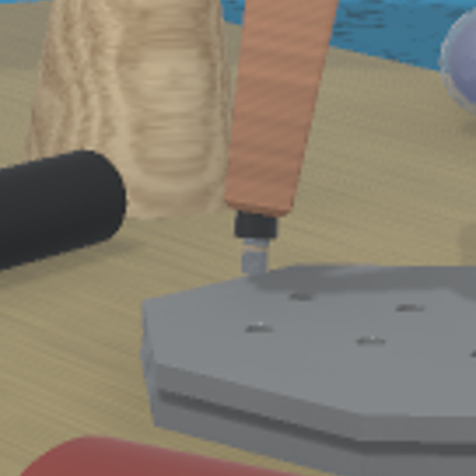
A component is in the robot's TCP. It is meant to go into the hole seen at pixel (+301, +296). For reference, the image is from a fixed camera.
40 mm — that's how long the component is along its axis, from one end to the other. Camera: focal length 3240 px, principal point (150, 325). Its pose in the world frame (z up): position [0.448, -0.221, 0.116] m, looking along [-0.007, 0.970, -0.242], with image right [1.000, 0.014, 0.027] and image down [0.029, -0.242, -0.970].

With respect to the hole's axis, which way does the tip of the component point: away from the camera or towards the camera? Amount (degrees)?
Hard to tell from this view: probably between 22 deg towards and 7 deg away. I'd look again from closer, or from another side.
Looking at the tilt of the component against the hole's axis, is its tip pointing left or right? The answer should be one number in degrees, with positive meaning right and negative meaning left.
-3
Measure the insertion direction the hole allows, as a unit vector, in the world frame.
[0.00, 0.00, -1.00]
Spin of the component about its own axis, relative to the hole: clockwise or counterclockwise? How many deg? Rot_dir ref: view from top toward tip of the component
Can't tell exactly from this view: probably between 22 deg clockwise and 35 deg counterclockwise. I'd look again from closer, or from another side.
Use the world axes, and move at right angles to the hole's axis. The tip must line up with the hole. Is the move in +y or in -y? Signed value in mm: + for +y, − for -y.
-8.3
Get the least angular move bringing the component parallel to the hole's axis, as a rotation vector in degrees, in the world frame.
[11, -3, 0]
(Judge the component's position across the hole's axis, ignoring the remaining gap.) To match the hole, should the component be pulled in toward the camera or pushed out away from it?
Pulled in
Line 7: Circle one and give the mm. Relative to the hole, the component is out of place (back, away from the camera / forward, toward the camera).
Back, away from the camera, 8.0 mm
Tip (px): (252, 274)
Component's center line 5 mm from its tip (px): (255, 239)
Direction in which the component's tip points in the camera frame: [-0.09, 0.99, 0.05]
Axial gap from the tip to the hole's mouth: 1.1 mm
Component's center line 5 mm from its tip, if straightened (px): (253, 240)
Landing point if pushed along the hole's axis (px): (251, 281)
